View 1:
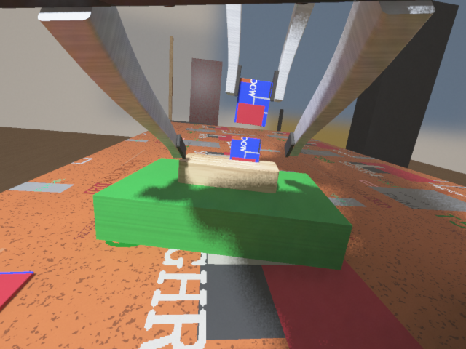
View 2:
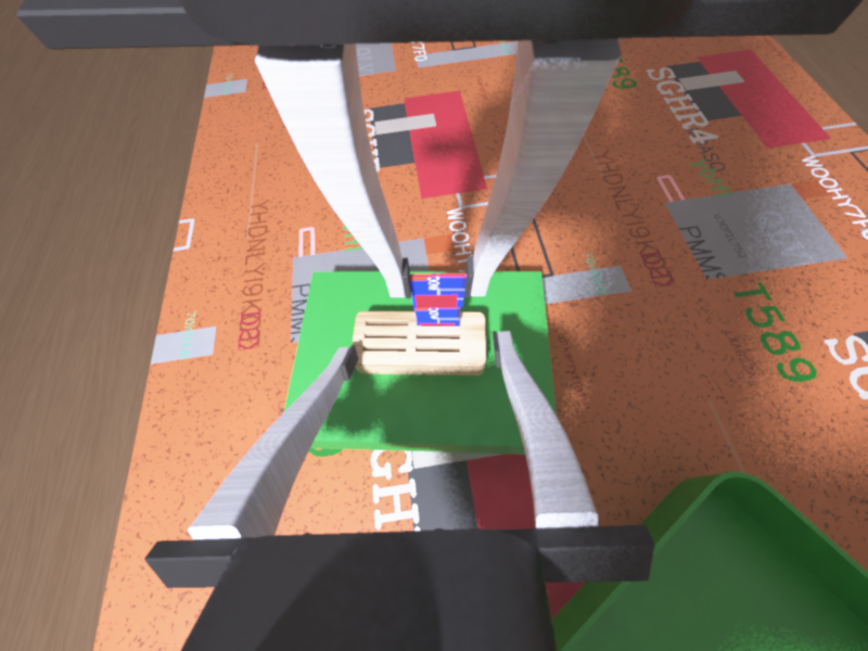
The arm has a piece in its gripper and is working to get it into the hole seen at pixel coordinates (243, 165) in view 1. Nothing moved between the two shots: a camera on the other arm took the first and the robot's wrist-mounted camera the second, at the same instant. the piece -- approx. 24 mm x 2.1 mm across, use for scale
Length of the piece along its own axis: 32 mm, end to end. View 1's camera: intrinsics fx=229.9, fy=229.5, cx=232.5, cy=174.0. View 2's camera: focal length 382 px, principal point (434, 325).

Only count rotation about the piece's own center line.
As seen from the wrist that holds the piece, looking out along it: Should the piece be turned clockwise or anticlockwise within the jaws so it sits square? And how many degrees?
0°
